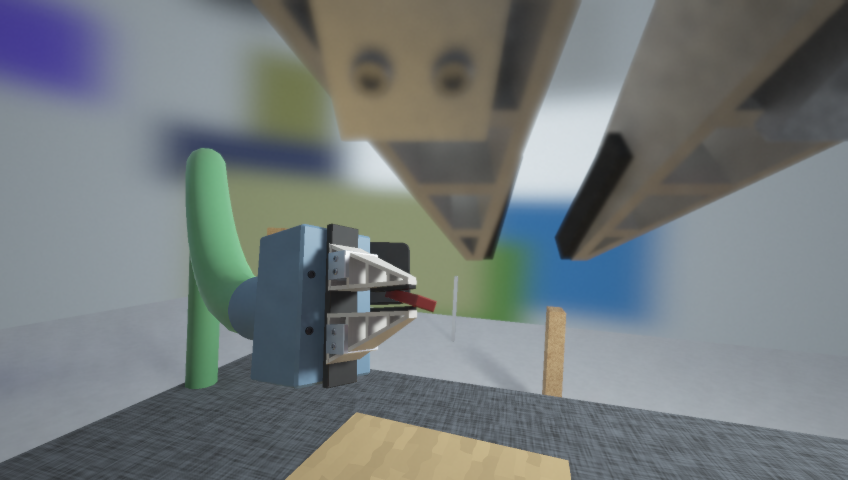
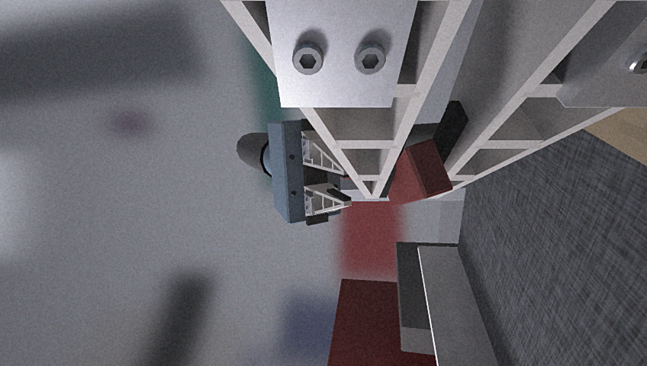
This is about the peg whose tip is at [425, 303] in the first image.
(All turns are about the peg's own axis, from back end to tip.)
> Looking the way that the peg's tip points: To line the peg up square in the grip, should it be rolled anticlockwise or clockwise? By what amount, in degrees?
18° clockwise
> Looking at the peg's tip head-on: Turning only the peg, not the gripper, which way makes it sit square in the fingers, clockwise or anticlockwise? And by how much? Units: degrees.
18° anticlockwise
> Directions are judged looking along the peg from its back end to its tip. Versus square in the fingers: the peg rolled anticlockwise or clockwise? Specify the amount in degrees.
18° anticlockwise
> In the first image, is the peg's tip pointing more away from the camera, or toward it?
Toward
